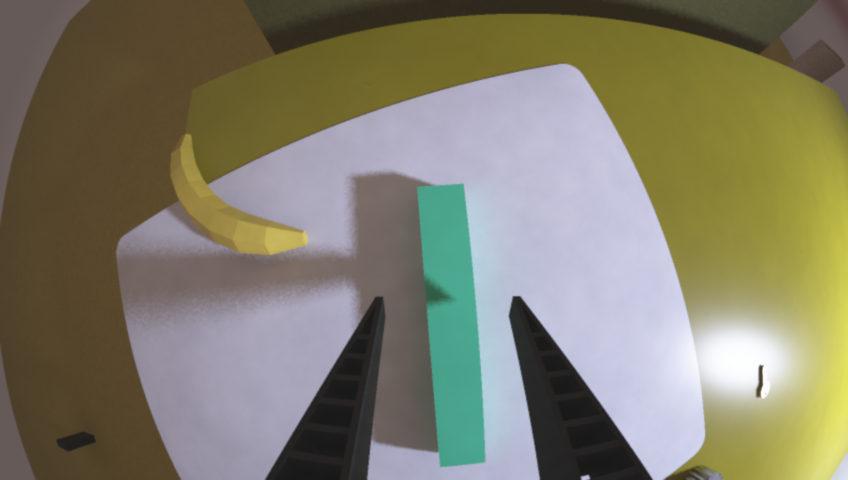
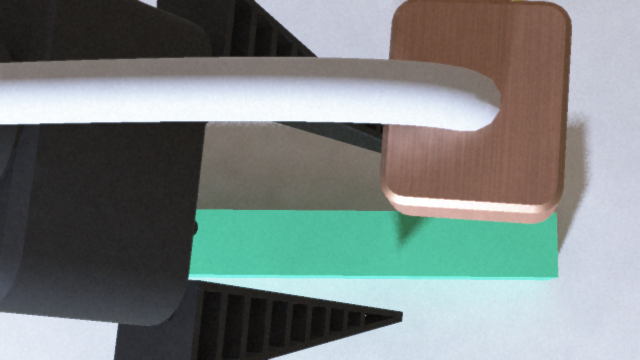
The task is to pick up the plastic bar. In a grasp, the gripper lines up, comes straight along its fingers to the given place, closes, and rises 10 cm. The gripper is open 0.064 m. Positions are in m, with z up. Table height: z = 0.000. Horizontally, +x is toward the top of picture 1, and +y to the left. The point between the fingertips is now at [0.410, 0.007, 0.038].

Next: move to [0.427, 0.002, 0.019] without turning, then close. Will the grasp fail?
No.
